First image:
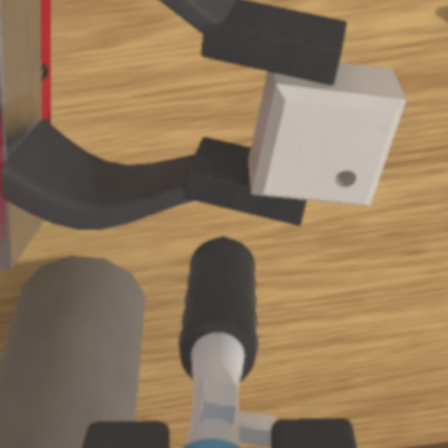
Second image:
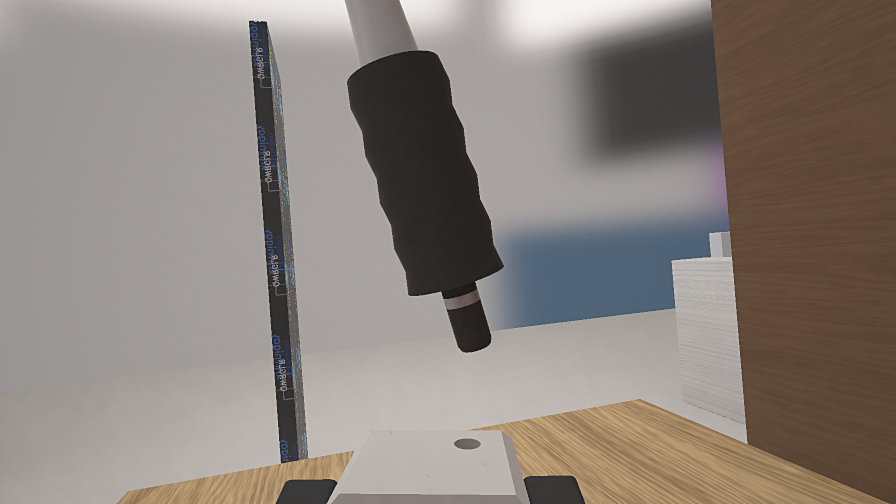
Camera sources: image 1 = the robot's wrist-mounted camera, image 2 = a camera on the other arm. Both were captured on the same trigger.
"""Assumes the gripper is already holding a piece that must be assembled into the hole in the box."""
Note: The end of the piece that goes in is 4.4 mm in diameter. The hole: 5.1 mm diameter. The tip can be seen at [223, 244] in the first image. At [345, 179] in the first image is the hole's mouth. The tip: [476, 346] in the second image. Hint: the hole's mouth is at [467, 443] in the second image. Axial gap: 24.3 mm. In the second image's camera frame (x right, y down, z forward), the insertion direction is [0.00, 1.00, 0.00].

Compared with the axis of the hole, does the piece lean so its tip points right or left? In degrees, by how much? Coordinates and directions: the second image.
16 degrees right

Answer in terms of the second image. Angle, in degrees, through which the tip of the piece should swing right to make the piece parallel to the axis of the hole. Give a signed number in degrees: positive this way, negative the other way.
-16

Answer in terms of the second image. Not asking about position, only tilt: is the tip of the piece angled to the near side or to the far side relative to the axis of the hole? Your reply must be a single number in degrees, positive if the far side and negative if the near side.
6

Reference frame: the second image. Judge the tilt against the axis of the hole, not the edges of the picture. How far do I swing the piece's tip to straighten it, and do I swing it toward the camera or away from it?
6°, toward the camera

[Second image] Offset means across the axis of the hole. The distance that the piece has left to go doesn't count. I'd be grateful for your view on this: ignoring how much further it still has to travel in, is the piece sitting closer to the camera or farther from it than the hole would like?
closer

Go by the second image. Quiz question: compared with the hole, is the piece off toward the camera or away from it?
Toward it

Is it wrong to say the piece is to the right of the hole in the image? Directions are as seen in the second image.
No

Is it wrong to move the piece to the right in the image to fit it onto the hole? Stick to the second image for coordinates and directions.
Yes
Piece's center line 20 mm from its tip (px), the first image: [220, 300]
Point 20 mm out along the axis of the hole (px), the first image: [361, 240]
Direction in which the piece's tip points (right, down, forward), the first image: [-0.01, -0.25, 0.97]
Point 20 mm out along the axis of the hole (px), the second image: [466, 337]
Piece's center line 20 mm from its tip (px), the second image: [429, 192]
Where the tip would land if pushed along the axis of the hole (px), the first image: [221, 168]
